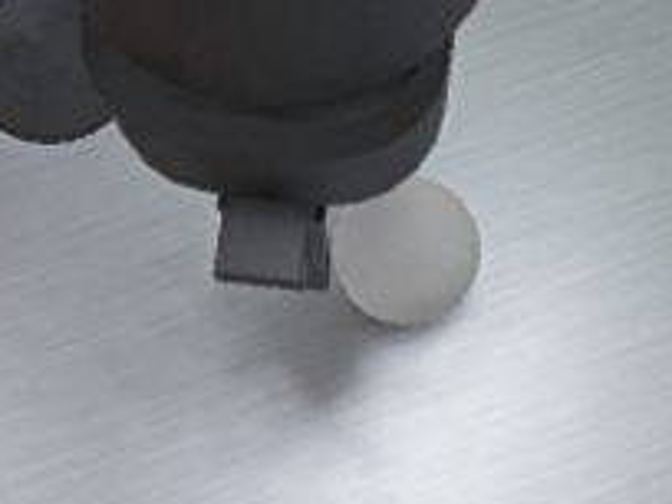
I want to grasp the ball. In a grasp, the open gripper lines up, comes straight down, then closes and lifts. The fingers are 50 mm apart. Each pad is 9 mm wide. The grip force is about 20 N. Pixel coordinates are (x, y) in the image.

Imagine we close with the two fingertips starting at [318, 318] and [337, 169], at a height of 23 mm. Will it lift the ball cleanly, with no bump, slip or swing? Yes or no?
No
